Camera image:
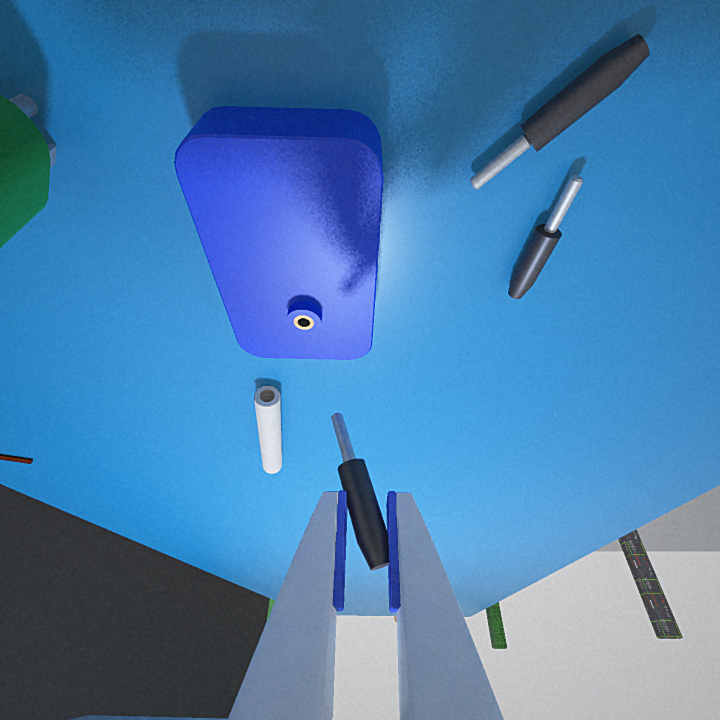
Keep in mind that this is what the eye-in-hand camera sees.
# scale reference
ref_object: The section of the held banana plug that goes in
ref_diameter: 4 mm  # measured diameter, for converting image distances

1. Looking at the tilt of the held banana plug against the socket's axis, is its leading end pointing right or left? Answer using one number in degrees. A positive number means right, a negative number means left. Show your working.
Leading end at (336, 414)
30 mm back along its center line: (362, 504)
If it were straight, that would be at (330, 509)
The difference has a component of 31.8 px right
At about 3.55 px/mm, that's 31.8 / 3.55 = 9.0 mm
Its tail end leans asin(9.0 / 30) = 17° that way, so its leading end points left
So: -17

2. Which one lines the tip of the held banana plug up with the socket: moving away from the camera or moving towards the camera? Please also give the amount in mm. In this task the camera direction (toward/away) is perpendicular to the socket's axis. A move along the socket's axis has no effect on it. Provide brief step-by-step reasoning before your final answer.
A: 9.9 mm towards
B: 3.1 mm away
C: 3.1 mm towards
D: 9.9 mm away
Leading end at (336, 414), socket at (303, 322)
Gap along the axis ≈ 30.6 mm
Pushed straight in, it lands at (340, 345)
Its miss has a component of 18.1 px away from the camera
Scale that way ≈ 1.83 px/mm
Offset = 18.1 / 1.83 = 9.9 mm
So: A

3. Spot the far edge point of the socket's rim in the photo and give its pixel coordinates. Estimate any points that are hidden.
(303, 326)

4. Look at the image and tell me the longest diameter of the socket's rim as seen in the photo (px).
13 px

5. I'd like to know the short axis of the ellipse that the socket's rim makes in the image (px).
9 px

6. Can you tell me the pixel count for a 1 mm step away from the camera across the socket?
2.0

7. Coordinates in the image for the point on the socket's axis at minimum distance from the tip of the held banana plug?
(292, 394)

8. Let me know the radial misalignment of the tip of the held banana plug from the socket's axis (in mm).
17.5 mm
